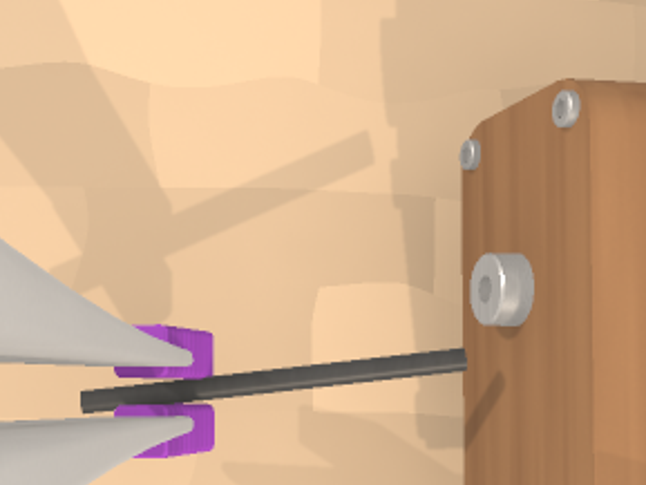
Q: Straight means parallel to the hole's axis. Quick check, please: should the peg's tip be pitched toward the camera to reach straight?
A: No

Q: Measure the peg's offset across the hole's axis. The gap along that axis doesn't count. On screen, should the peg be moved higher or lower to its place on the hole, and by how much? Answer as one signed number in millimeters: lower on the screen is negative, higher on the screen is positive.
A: +12 mm

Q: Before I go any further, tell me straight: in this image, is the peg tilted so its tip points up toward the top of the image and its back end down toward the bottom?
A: Yes

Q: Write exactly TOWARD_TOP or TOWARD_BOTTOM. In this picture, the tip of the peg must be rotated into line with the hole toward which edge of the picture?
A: TOWARD_BOTTOM

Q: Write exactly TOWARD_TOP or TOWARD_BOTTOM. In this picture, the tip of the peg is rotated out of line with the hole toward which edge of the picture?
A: TOWARD_TOP
